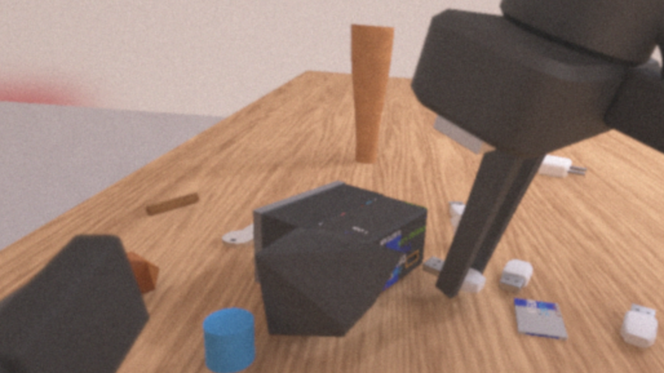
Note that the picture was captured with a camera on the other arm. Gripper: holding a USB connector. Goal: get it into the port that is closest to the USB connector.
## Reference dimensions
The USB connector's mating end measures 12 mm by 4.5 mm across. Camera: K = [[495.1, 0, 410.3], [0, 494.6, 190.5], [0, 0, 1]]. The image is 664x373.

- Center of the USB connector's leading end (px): [427, 262]
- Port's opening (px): [411, 258]
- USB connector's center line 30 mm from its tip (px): [475, 283]
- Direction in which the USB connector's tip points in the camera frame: [-0.86, -0.31, 0.41]
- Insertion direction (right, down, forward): [-0.86, -0.23, 0.46]
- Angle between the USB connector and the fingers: 78.9°
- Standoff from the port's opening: 10 mm
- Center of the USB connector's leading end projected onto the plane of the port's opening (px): [412, 257]
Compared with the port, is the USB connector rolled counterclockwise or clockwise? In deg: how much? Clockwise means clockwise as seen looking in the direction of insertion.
Hard to tell from this view: probably between 15.0° clockwise and 13.0° counterclockwise. I'd look again from closer, or from another side.
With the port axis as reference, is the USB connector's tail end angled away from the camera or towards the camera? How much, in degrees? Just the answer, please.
Away, 3.7°
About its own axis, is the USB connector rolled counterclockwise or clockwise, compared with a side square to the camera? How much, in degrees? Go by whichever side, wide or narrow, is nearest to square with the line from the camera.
Can't tell exactly from this view: probably between 28.0° counterclockwise and 56.0° counterclockwise. A closer look or another angle would help.
